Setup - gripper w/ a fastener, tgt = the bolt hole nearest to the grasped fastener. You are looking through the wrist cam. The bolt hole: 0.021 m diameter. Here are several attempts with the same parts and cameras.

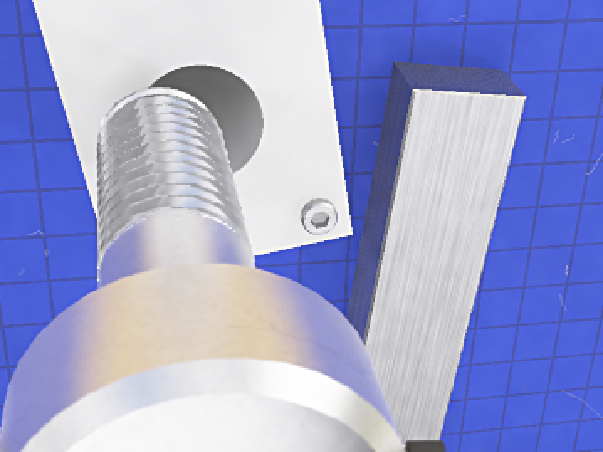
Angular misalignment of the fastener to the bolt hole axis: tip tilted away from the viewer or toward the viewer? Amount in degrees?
0 degrees
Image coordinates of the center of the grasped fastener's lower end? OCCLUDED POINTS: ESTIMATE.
(160, 143)
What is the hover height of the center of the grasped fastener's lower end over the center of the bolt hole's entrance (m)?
0.005 m

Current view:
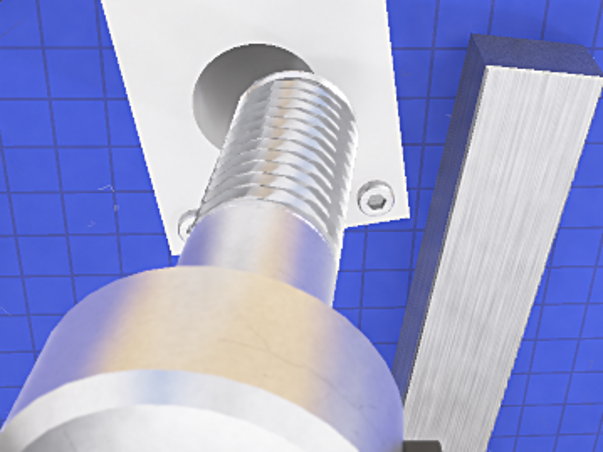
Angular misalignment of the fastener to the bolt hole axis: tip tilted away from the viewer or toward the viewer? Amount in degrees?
away, 2 degrees
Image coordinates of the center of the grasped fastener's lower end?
(297, 126)
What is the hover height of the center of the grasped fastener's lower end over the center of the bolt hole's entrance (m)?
0.007 m

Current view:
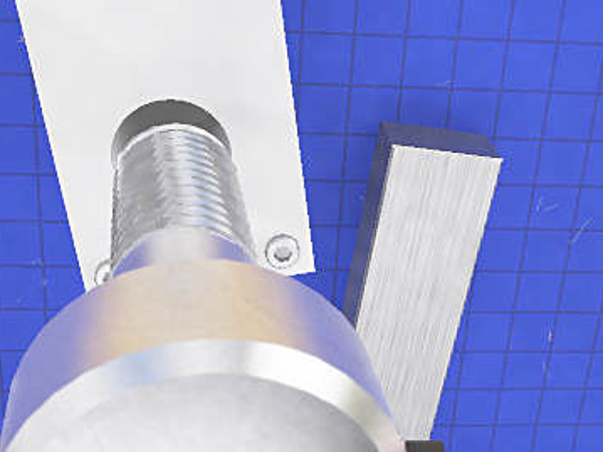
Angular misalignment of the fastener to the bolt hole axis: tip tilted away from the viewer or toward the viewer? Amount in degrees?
0 degrees
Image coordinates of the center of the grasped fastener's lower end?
(175, 179)
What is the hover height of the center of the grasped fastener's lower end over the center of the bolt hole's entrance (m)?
0.016 m

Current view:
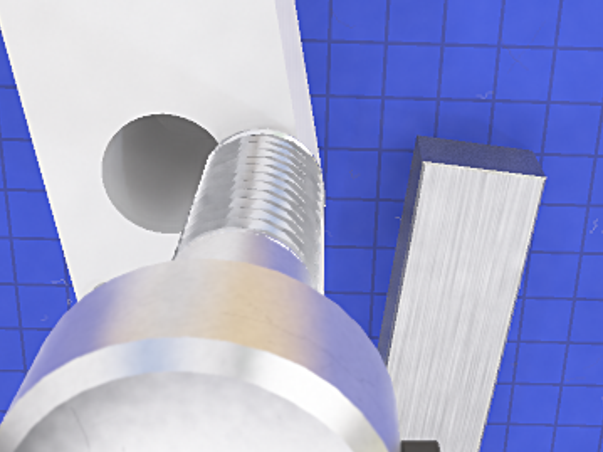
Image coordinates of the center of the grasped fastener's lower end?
(263, 184)
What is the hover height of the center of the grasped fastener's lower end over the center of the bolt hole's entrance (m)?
0.003 m

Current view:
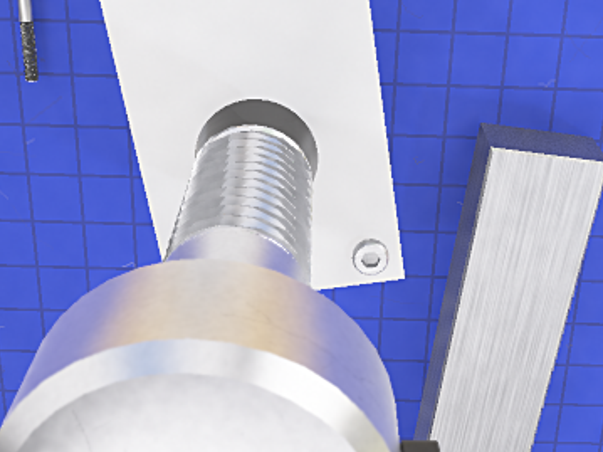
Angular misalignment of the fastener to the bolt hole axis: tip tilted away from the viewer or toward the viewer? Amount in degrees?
0 degrees
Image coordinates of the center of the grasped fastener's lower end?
(252, 180)
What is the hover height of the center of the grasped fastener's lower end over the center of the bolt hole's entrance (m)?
0.010 m

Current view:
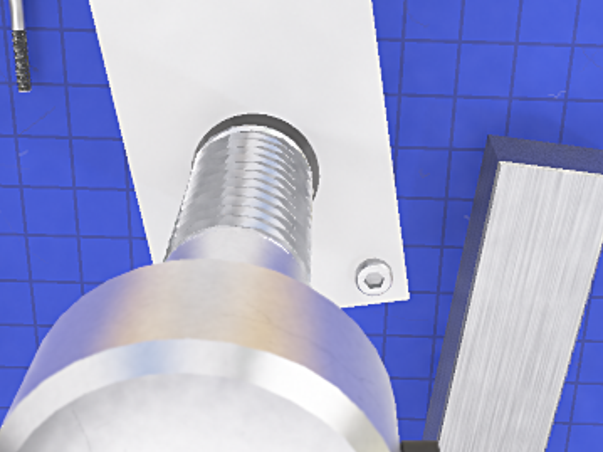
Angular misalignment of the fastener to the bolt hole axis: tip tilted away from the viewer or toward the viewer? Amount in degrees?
0 degrees
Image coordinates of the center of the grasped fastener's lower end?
(252, 180)
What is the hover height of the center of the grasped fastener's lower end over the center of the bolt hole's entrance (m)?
0.002 m
